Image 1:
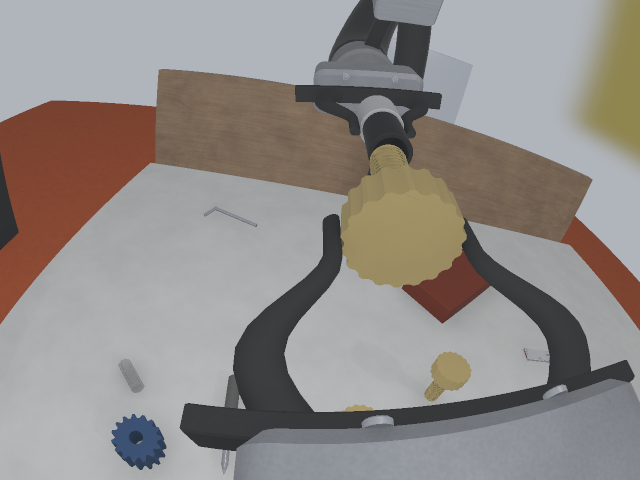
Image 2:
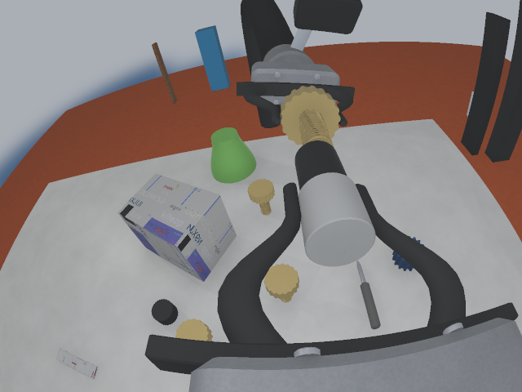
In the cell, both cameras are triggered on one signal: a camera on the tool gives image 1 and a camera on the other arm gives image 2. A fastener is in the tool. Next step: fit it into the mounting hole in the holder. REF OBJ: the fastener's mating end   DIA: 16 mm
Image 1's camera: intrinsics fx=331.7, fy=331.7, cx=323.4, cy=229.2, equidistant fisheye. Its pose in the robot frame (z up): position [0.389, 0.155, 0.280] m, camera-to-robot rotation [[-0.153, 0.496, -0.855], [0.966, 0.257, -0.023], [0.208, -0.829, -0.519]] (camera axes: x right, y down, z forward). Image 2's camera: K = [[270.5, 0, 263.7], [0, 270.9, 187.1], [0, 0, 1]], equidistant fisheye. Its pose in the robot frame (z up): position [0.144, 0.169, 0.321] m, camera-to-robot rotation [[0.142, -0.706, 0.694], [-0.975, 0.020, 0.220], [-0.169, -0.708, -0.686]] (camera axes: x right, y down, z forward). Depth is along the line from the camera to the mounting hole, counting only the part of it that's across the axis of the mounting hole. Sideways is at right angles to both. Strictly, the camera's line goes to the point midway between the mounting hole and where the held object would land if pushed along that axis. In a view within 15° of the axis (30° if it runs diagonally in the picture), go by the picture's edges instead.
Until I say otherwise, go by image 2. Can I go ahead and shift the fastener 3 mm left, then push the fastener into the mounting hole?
Not yet. Swing the fastener's tail end 2° left, pivoting on its tip. Then make that move, and push it straight in.
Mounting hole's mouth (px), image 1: (390, 154)
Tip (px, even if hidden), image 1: (387, 160)
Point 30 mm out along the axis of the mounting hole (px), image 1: (403, 190)
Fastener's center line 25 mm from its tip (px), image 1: (394, 192)
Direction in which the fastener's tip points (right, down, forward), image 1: [0.06, -0.63, 0.77]
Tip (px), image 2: (319, 150)
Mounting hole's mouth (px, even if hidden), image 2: (316, 159)
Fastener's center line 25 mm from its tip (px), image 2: (313, 130)
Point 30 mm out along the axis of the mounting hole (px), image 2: (307, 132)
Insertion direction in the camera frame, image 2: [0.00, 0.59, -0.81]
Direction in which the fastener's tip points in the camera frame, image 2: [-0.04, 0.59, -0.80]
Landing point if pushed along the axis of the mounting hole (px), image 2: (321, 158)
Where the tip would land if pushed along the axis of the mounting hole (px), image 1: (385, 152)
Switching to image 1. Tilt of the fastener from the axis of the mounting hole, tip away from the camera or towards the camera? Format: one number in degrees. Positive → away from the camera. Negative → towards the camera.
1
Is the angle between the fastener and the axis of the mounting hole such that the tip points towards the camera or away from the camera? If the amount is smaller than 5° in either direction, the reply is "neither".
neither
